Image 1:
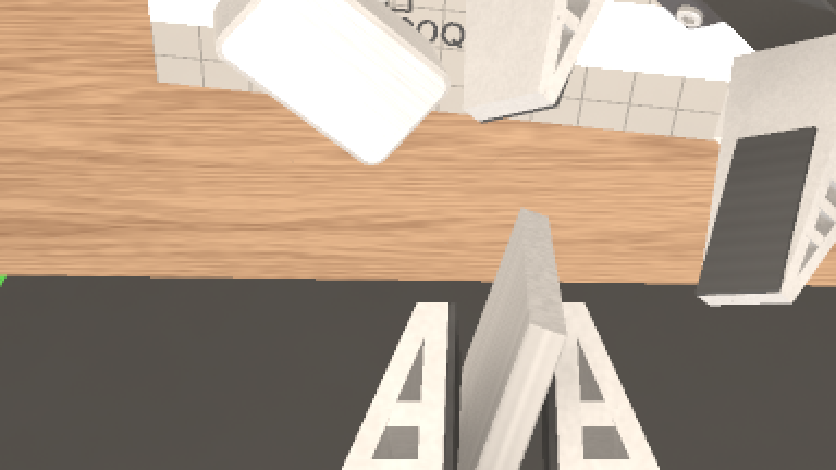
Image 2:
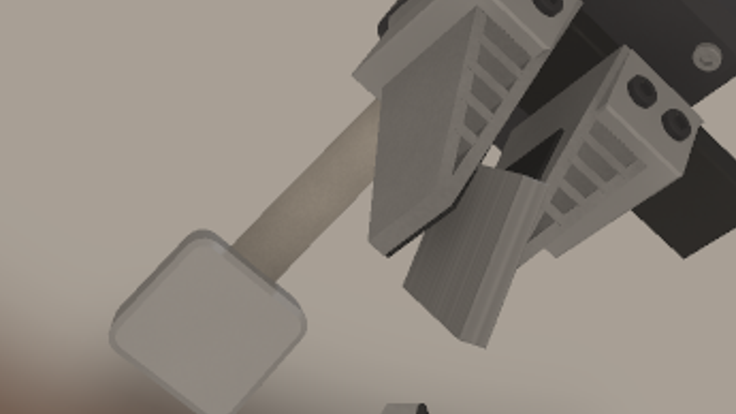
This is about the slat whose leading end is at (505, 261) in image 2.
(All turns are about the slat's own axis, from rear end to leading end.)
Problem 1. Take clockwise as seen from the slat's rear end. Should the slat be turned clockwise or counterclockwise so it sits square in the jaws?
Counterclockwise
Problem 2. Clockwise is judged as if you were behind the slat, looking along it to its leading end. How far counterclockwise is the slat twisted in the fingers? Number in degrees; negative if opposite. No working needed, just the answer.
-20.0
